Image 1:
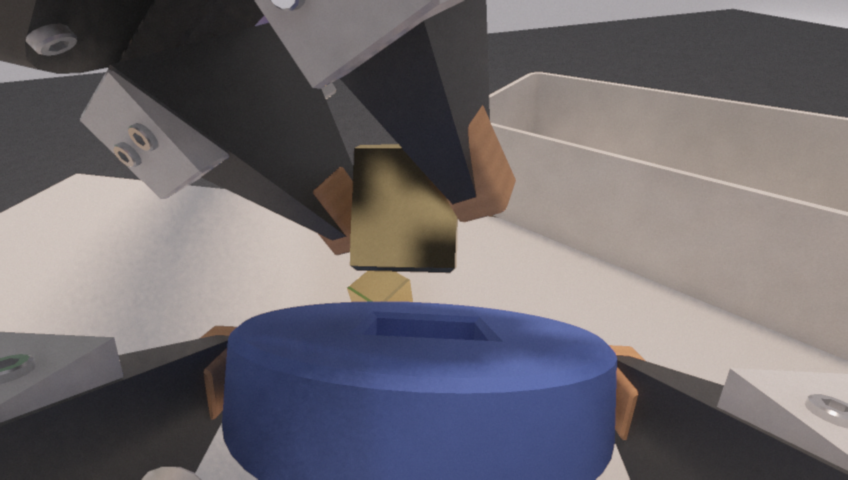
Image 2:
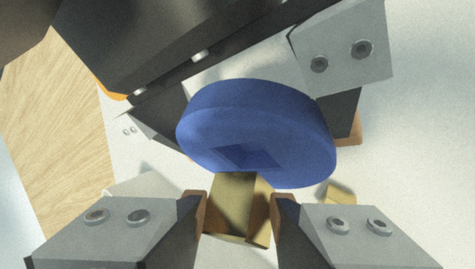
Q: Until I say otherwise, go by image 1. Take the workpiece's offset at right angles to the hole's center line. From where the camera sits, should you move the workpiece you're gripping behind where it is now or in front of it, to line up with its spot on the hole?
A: Behind

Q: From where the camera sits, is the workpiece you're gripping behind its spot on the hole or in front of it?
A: In front

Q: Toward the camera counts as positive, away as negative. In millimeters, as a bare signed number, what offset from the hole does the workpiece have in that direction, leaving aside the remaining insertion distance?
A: 1.9

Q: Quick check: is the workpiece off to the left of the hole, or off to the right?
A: It's off to the left.
